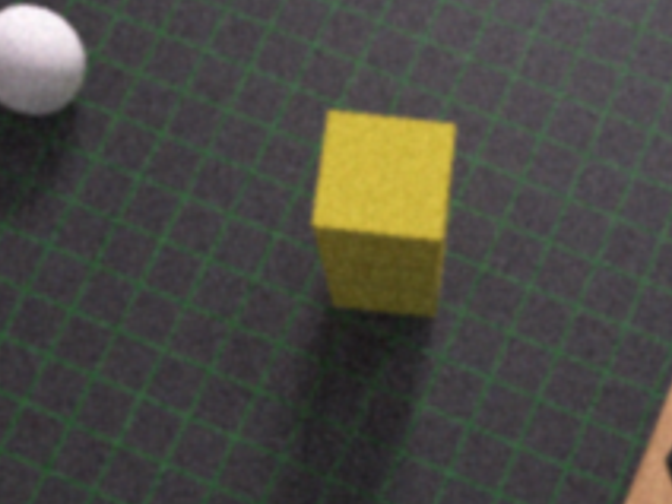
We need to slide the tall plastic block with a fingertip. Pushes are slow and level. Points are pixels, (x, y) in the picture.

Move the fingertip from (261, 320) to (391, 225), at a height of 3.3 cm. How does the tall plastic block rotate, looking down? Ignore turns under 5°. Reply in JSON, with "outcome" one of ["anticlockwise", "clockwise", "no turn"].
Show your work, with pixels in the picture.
In the picture, it goes mostly right.
The center of mass is at (388, 224).
The push's line passes through the center of mass.
Pushing right, through the center of mass, slides it with almost no turn.
Answer: {"outcome": "no turn"}
